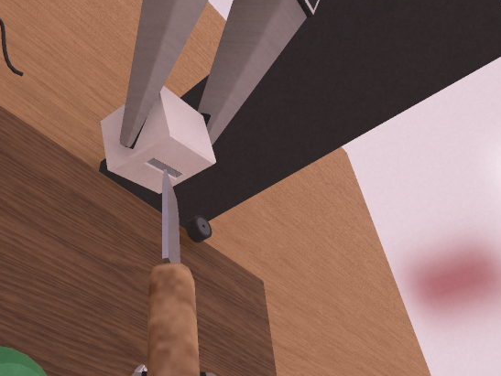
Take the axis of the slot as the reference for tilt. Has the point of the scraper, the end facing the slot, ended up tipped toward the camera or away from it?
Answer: Away from it
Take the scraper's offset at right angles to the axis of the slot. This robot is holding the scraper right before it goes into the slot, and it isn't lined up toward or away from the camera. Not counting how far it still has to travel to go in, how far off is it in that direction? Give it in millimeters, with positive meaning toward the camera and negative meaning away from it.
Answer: +6.2 mm
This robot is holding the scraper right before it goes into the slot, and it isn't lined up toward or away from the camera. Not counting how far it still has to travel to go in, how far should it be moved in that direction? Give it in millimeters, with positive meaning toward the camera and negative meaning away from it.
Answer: -6.2 mm
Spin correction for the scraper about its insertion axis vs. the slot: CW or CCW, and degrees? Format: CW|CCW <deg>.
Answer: CCW 25.2
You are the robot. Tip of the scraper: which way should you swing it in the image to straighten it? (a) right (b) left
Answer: b
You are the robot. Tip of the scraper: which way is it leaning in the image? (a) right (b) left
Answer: a
